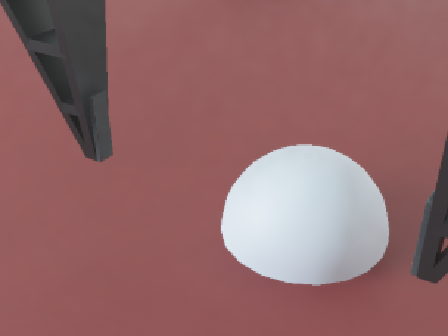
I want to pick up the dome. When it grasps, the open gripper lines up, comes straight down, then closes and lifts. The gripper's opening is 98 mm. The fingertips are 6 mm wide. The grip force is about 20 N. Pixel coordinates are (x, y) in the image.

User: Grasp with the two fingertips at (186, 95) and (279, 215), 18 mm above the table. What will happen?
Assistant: A finger hits the dome on the way in.
